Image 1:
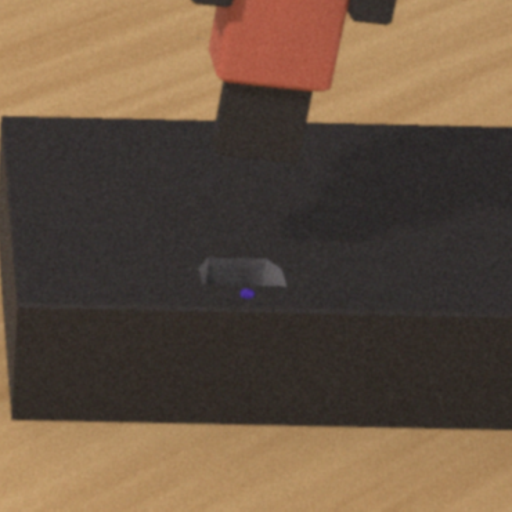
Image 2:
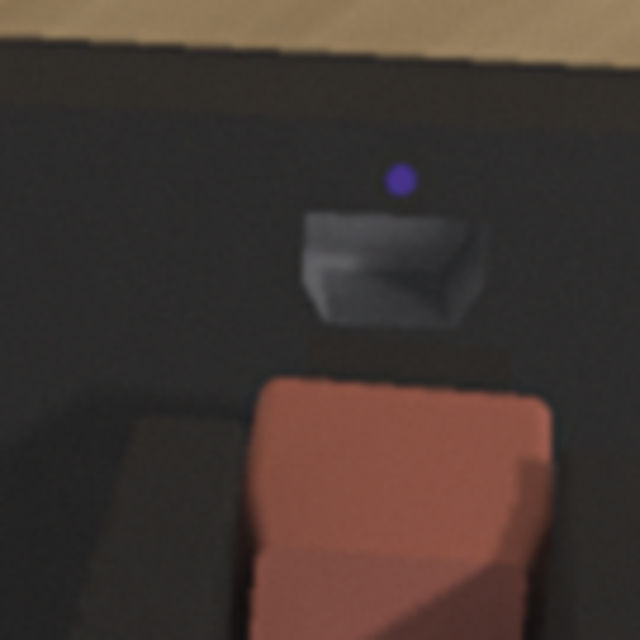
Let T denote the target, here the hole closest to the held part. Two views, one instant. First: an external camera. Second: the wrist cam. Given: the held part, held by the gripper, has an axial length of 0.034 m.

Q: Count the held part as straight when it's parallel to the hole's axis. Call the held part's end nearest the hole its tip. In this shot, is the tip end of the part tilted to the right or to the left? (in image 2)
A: It's tilted to the right.

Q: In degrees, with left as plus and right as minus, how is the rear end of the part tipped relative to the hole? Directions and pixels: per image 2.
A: +5.6°

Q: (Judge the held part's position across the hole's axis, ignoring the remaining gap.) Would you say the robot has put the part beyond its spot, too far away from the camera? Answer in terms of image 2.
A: Yes

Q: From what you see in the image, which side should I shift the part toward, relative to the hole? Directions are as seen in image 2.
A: The right

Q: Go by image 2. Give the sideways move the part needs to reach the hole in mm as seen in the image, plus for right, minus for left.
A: +0.8 mm
